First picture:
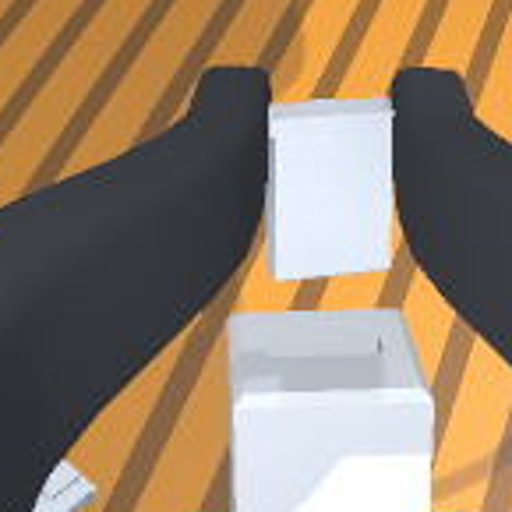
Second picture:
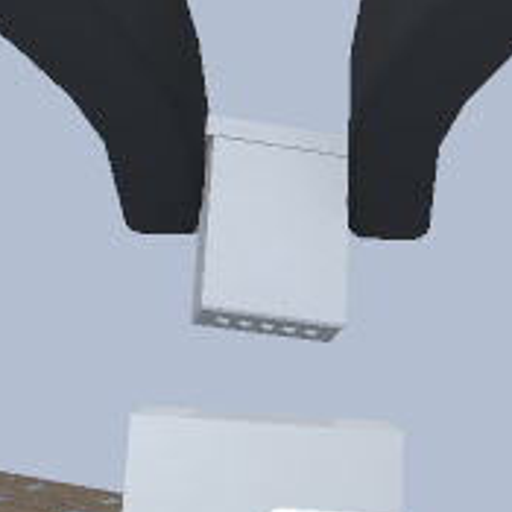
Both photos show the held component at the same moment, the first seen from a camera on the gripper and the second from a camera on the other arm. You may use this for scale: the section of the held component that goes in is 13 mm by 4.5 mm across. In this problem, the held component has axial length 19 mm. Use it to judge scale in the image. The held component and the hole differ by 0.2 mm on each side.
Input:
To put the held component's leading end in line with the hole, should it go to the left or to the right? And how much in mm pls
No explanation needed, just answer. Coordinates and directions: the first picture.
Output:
0 mm
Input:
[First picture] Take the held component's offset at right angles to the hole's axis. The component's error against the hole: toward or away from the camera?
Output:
Toward
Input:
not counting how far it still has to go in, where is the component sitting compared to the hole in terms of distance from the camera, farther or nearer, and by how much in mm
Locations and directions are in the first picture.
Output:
nearer, 2 mm
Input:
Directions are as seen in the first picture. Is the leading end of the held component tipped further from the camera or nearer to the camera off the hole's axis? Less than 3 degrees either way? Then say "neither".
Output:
neither
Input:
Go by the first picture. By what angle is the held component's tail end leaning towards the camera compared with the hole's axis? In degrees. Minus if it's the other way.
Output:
1
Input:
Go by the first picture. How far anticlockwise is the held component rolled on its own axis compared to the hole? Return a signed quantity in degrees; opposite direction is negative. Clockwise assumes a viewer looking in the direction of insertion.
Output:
11
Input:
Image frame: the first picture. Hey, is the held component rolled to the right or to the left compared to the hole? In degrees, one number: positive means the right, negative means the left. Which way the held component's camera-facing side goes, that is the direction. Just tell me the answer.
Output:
11
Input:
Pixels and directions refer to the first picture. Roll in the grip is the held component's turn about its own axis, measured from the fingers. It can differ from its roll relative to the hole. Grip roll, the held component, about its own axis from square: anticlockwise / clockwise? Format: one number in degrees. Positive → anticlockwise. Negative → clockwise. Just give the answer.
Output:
16
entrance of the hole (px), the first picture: [324, 346]
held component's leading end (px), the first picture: [327, 268]
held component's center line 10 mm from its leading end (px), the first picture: [328, 184]
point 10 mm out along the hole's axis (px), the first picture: [325, 266]
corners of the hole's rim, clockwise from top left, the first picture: [265, 338], [378, 335], [384, 353], [268, 357]
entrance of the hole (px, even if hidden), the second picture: [259, 453]
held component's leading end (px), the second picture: [267, 326]
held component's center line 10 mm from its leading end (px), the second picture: [273, 223]
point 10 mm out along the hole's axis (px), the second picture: [265, 345]
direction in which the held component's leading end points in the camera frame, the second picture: [-0.04, 0.90, -0.44]
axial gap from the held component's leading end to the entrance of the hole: 11 mm
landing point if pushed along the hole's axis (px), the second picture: [261, 444]
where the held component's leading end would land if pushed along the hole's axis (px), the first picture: [326, 355]
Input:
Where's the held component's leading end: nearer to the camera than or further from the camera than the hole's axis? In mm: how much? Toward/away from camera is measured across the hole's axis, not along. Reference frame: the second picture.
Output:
2 mm nearer
